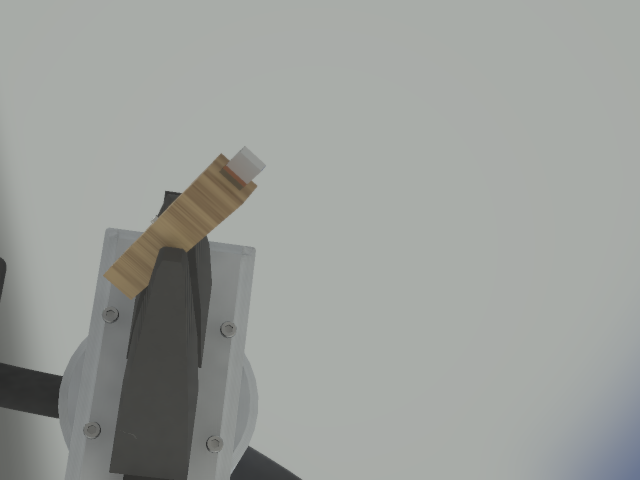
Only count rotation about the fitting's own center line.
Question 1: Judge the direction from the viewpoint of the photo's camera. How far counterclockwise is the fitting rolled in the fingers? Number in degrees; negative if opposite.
-31

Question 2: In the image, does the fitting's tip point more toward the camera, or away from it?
toward

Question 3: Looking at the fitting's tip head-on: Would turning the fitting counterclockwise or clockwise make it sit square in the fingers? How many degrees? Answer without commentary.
counterclockwise, 31 deg

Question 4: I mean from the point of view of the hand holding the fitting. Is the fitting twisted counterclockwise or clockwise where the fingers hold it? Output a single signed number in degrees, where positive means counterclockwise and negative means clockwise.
31

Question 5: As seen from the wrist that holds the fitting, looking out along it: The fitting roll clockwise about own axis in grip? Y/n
no
